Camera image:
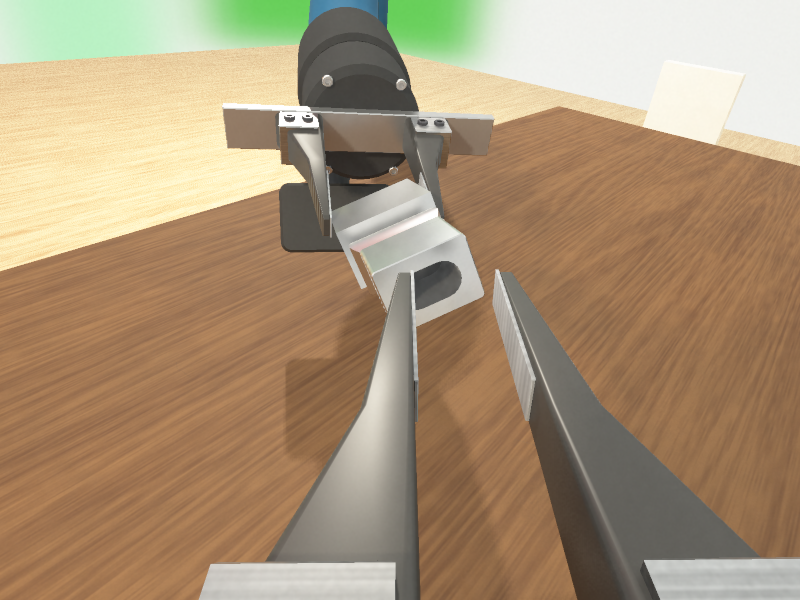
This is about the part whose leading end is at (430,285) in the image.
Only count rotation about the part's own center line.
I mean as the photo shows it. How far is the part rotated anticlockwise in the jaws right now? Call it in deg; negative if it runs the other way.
+24
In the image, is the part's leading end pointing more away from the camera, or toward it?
Toward
